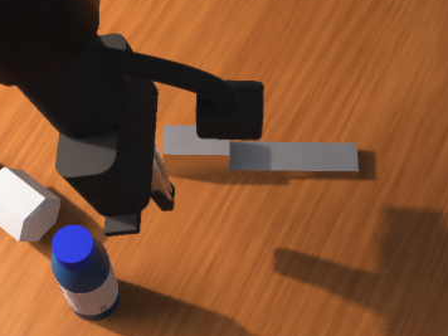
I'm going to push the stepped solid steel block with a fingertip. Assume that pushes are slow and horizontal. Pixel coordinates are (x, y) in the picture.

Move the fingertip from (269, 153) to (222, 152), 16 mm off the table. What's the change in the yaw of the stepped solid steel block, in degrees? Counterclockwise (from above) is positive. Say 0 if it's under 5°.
0

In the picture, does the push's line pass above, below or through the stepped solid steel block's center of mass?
Through it

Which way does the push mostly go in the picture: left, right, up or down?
left
